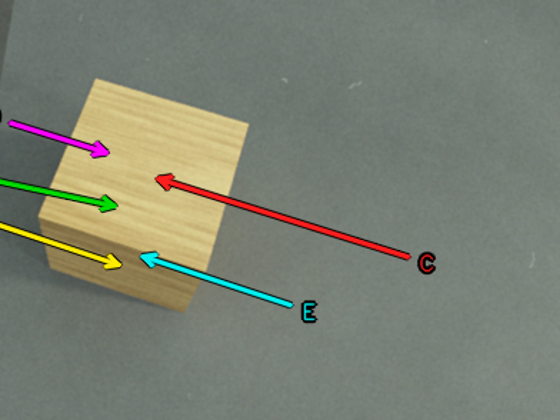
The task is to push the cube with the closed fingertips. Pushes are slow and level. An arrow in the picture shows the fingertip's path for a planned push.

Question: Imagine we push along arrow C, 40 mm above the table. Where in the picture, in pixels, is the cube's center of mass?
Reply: (142, 201)

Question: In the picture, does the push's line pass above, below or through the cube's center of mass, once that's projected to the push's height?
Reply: Through it

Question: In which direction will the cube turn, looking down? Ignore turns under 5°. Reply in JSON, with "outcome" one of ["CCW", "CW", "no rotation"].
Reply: {"outcome": "no rotation"}
